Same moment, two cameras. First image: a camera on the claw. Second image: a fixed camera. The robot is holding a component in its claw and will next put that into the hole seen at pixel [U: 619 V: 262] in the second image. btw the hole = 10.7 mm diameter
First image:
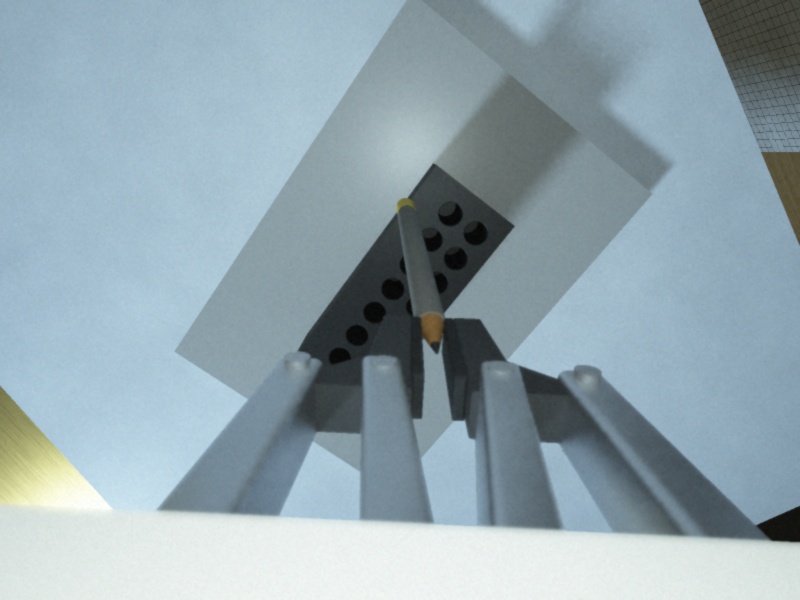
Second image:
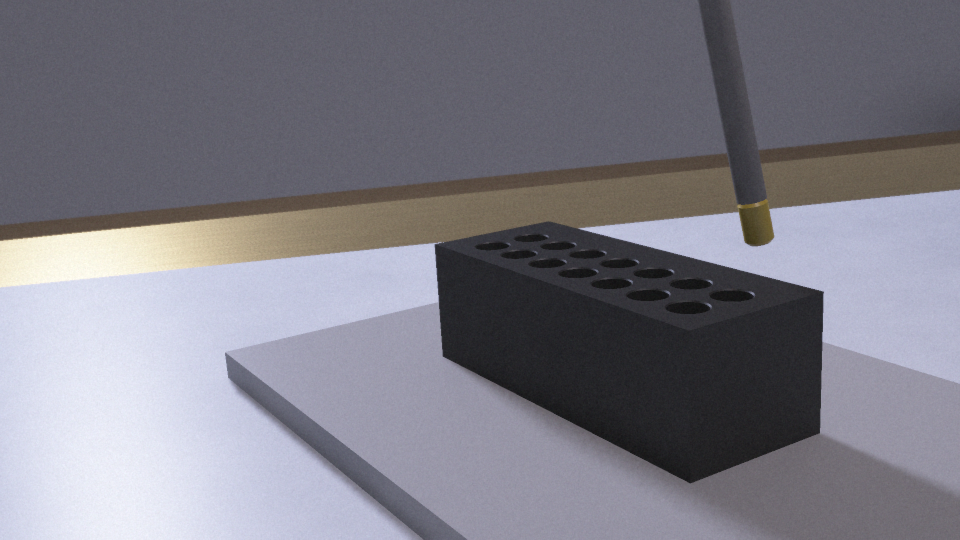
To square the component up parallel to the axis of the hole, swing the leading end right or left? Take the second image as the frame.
left
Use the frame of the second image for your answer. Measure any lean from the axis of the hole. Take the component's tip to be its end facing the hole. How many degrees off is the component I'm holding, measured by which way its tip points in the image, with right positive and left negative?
10.7°
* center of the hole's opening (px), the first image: (392, 289)
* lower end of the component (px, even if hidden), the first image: (405, 206)
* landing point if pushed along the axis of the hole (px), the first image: (405, 204)
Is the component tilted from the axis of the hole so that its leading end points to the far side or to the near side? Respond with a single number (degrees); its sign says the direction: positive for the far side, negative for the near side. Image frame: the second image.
2.3
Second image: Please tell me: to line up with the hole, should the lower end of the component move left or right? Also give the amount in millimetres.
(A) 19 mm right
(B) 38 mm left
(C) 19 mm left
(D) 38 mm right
B
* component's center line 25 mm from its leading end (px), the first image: (408, 224)
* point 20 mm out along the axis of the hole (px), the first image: (391, 301)
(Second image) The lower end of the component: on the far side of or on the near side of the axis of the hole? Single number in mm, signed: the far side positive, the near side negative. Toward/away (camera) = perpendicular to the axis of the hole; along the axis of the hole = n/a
-13
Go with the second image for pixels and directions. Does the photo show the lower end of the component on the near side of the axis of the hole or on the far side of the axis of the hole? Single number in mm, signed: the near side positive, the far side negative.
13
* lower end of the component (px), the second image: (760, 242)
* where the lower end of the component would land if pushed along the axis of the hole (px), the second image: (759, 273)
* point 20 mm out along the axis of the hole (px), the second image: (617, 194)
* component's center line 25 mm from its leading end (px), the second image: (742, 151)
